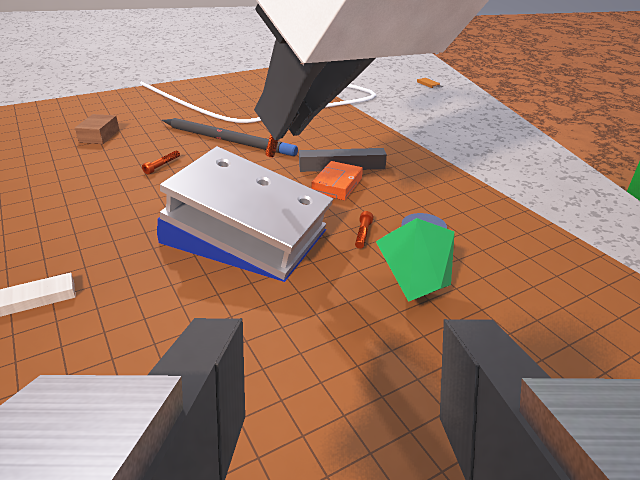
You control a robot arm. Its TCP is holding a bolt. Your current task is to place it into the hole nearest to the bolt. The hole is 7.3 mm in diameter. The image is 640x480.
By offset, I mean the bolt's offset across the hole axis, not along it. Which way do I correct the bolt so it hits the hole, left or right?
left
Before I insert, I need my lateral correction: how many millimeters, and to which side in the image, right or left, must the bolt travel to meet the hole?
1 mm, left
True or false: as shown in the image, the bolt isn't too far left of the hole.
True
